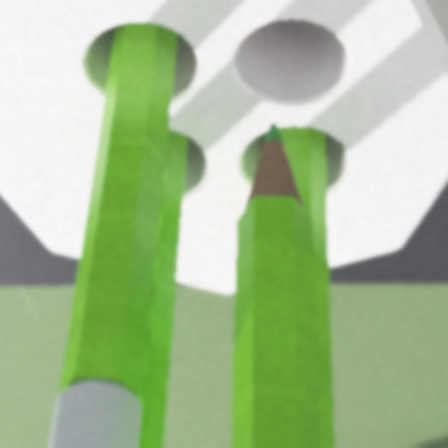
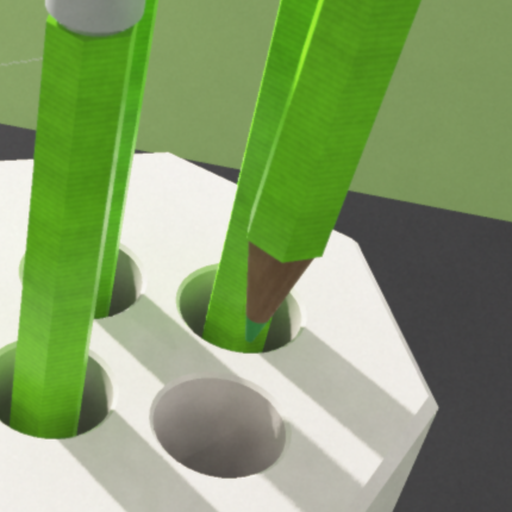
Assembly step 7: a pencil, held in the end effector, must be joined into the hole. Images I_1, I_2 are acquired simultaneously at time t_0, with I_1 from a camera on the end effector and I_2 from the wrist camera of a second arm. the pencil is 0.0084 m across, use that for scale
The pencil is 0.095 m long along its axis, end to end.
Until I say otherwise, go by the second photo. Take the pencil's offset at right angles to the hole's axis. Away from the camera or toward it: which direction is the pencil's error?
Away from the camera.
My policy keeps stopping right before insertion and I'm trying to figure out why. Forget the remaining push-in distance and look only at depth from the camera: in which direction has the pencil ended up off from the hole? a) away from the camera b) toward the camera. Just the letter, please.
a
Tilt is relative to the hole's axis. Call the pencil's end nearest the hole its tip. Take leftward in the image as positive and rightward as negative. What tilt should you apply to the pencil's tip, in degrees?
-2.9°
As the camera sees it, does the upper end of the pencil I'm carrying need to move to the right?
No
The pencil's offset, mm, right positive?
0.7 mm
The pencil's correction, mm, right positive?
-0.7 mm
